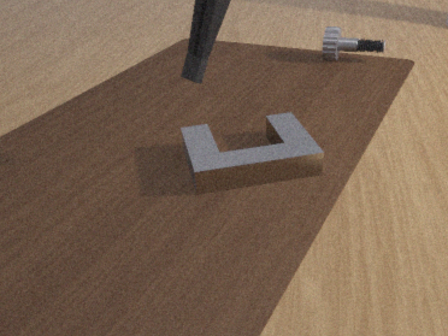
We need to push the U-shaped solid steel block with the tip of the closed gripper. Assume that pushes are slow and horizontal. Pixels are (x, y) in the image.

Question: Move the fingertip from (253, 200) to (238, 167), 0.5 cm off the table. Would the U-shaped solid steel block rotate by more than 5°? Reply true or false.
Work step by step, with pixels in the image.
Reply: In the image, it goes mostly up.
The center of mass is at (250, 154). Projected to the push's height, it's at (250, 159).
The push's line passes left of the center of mass.
Pushing up, left of the center of mass, turns it clockwise.
Answer: true
